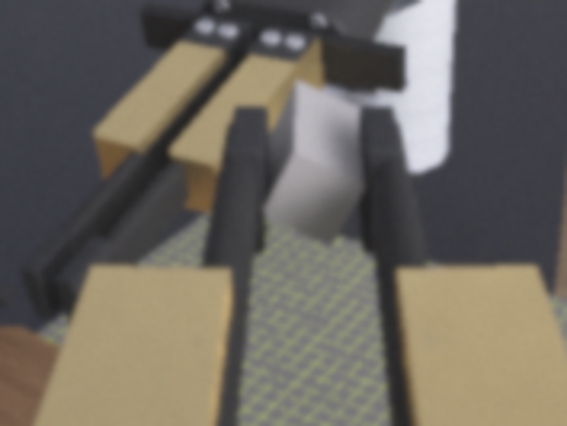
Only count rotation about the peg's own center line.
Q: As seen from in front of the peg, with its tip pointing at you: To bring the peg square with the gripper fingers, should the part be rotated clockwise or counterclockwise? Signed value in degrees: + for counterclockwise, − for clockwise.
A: -26
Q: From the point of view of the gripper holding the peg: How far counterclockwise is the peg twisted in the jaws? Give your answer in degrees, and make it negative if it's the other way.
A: -26
